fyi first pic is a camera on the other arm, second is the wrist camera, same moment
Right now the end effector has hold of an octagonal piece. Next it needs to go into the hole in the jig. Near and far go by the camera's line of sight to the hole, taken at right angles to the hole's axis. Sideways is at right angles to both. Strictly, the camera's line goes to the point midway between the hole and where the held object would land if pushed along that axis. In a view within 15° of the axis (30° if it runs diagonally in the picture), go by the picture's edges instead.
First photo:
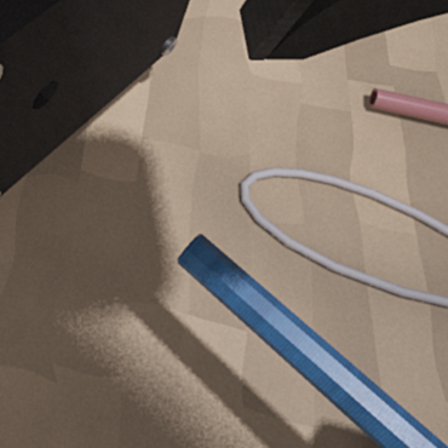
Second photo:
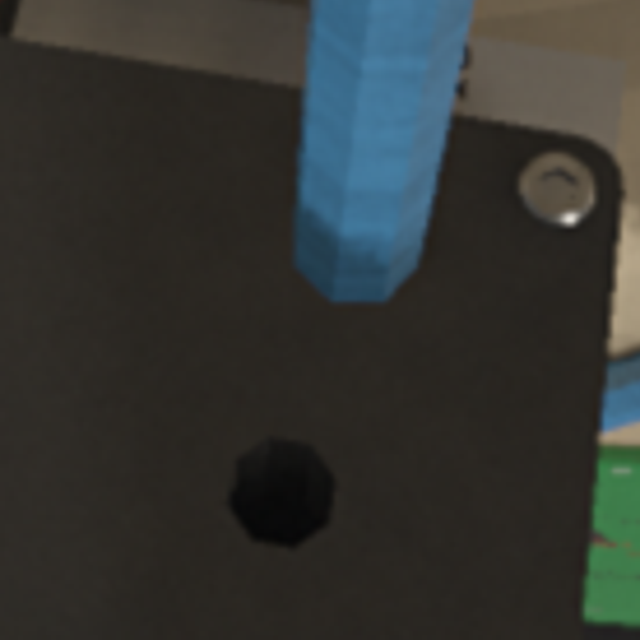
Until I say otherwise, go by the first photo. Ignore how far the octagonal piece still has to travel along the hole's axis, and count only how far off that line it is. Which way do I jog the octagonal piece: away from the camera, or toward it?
toward

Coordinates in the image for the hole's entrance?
x=45, y=95

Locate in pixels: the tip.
x=187, y=247

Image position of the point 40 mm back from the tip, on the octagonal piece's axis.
x=374, y=411

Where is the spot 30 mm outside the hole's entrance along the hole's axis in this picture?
x=148, y=184

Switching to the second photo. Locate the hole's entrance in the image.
x=281, y=492

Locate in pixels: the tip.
x=354, y=245

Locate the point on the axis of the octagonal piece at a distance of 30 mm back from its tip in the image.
x=385, y=31

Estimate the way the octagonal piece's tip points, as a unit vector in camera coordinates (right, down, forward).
[0.01, 0.52, 0.85]

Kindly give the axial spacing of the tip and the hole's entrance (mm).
43.4 mm

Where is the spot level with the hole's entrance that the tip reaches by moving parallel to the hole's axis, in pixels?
x=326, y=442

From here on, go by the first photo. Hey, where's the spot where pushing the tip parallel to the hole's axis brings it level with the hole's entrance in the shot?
x=35, y=112
